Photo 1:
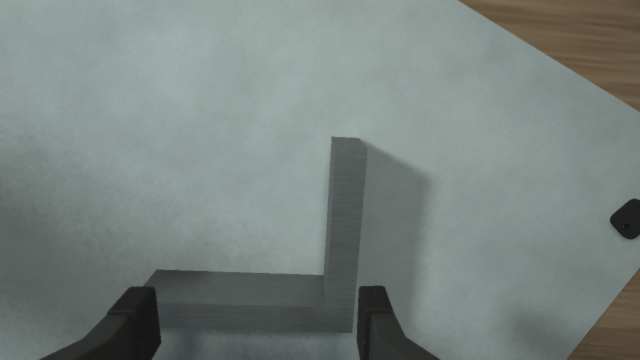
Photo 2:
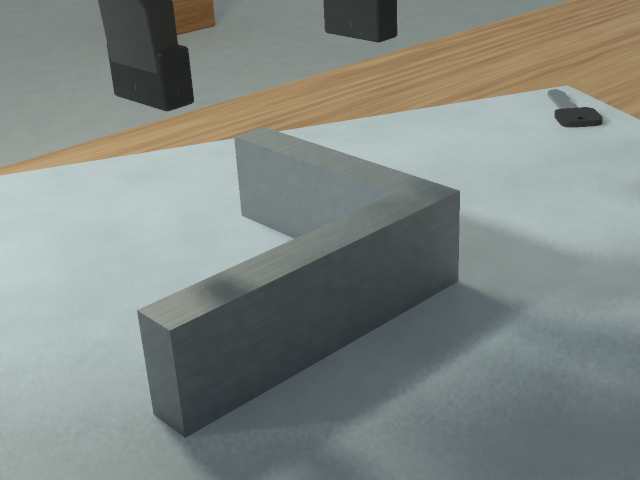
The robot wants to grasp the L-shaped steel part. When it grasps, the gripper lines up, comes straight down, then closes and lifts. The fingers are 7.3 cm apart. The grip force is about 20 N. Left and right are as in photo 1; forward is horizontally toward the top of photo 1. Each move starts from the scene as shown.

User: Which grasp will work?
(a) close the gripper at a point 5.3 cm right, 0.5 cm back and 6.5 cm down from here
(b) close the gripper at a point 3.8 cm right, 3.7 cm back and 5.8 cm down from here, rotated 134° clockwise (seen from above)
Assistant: (a)
